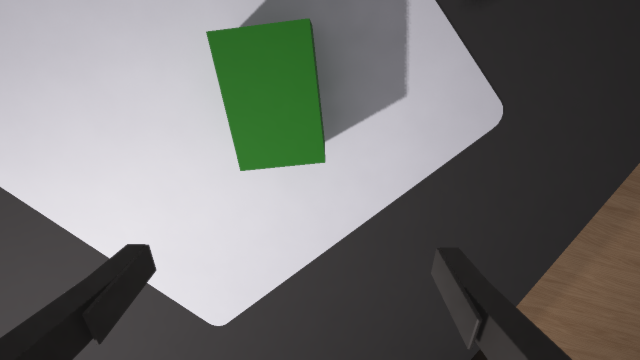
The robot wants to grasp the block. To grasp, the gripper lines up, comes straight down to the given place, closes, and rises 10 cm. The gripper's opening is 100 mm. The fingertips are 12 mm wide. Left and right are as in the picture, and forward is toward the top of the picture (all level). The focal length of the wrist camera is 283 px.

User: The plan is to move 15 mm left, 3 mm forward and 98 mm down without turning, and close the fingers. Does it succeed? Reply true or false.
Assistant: false

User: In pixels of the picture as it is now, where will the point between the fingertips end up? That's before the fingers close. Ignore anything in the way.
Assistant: (284, 156)
